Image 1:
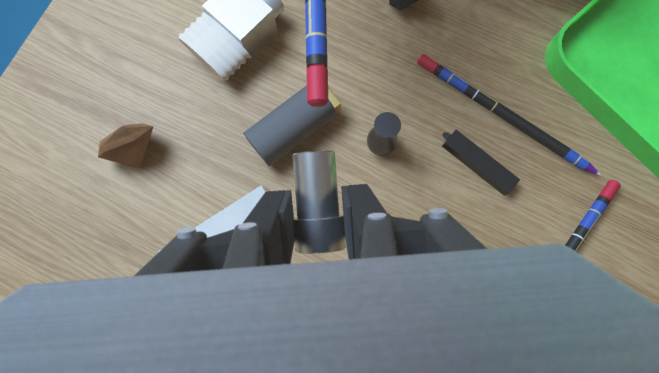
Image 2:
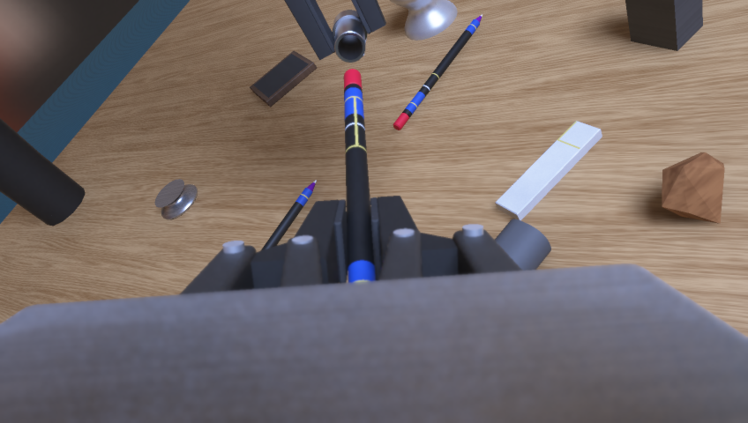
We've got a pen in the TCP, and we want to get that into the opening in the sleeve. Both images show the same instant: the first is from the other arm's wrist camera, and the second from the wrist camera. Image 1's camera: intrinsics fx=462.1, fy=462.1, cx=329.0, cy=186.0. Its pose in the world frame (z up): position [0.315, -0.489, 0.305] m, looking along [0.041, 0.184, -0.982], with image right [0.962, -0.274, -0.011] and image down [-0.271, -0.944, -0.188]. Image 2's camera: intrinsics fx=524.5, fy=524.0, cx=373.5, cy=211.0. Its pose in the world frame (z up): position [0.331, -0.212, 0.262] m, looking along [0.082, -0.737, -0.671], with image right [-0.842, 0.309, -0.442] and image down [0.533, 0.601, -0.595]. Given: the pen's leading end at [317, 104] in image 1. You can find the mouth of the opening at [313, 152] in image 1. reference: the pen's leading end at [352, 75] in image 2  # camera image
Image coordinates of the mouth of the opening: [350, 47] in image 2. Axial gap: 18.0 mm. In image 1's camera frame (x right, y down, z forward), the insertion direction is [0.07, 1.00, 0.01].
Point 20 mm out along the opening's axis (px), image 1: [309, 96]
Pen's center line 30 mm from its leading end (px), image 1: [316, 26]
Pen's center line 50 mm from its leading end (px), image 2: [355, 137]
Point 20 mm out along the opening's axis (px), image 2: [350, 61]
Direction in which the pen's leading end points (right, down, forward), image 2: [-0.05, -0.67, 0.74]
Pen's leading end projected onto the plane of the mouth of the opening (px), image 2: [352, 62]
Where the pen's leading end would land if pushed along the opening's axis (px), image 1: [321, 153]
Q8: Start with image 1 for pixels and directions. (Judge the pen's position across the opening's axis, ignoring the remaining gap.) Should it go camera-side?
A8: Yes.
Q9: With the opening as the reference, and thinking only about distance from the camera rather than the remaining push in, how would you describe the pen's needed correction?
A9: Closer to the camera
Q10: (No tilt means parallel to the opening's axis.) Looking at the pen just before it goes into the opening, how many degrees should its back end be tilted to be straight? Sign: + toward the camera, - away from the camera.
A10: +7°
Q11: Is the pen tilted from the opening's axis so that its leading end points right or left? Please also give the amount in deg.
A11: Left, 3°
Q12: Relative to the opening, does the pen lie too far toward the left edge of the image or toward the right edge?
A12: It lies too far toward the right edge.
